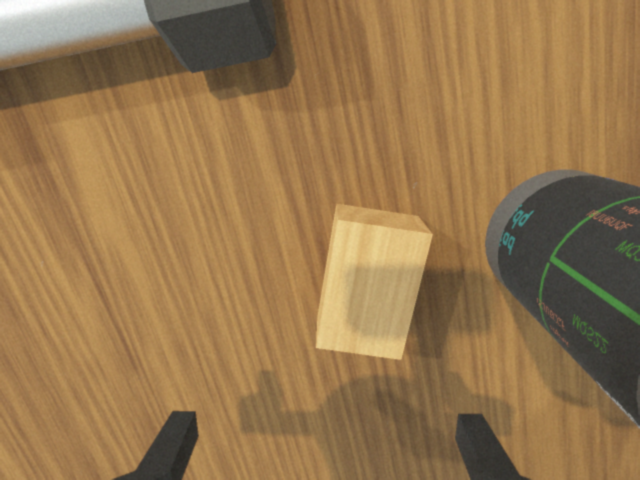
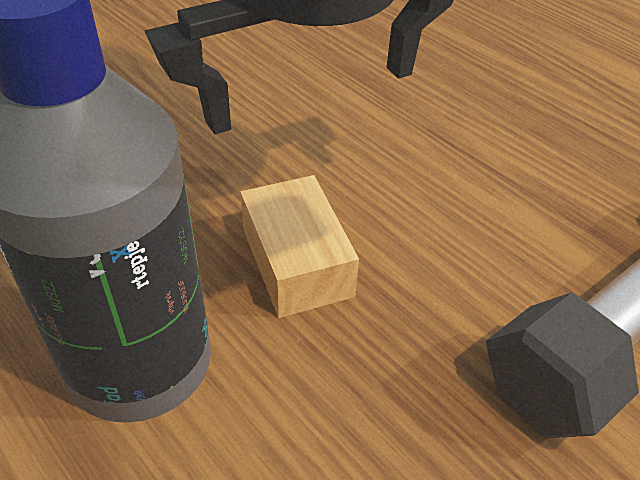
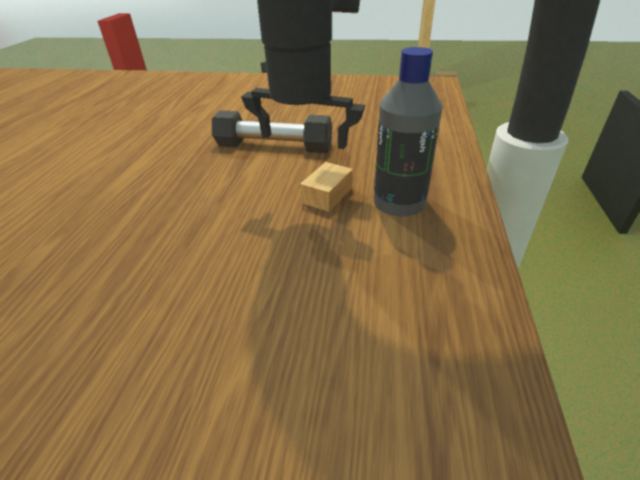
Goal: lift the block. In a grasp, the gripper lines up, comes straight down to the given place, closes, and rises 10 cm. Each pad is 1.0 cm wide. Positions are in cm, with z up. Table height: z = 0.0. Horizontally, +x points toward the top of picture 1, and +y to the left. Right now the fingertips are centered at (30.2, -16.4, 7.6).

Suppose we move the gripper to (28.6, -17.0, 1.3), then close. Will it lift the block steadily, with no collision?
No

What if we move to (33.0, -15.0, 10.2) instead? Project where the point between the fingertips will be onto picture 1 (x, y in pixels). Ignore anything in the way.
(266, 407)

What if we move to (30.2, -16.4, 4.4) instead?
(326, 363)

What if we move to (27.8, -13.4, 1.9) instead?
(261, 372)

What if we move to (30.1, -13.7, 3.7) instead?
(258, 352)

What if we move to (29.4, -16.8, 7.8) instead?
(341, 450)

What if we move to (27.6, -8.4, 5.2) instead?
(117, 430)

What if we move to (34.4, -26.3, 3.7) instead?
(604, 253)

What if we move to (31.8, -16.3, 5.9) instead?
(322, 348)
